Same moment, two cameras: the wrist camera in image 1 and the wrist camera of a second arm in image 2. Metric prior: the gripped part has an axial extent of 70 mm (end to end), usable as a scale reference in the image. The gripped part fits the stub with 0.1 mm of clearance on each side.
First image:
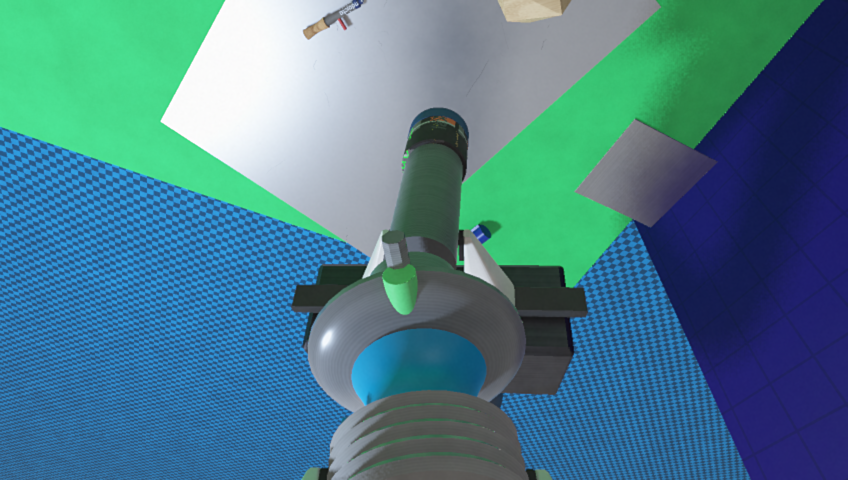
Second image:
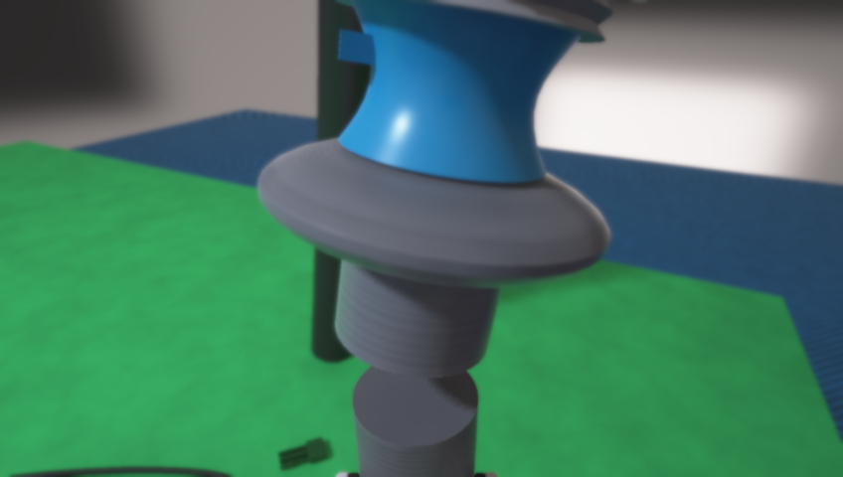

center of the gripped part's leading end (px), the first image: (413, 288)
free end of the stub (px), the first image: (419, 264)
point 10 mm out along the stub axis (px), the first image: (416, 286)
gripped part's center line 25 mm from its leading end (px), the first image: (417, 348)
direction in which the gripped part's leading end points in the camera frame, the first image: [-0.06, -0.56, 0.83]
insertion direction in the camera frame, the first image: [0.10, -0.64, 0.76]
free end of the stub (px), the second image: (415, 393)
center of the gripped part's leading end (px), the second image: (412, 329)
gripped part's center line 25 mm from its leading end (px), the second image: (433, 205)
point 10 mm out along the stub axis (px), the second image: (414, 353)
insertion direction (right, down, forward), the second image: [0.02, 0.90, 0.44]
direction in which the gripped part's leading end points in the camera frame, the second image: [-0.15, 0.93, 0.35]
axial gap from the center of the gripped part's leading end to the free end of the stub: 13.6 mm
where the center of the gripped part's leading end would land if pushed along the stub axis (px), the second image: (413, 384)
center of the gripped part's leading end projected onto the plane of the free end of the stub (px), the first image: (417, 259)

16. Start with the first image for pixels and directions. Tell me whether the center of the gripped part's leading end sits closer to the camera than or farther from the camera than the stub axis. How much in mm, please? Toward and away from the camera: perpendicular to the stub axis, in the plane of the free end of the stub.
2.5 mm closer

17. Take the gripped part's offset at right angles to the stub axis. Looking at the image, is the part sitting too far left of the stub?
Yes

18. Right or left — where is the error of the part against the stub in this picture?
Left

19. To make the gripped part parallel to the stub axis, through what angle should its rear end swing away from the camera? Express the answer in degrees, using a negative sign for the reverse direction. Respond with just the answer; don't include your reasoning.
7

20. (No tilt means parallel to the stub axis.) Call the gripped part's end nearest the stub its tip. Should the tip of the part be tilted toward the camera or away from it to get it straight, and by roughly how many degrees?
Toward the camera, 7°
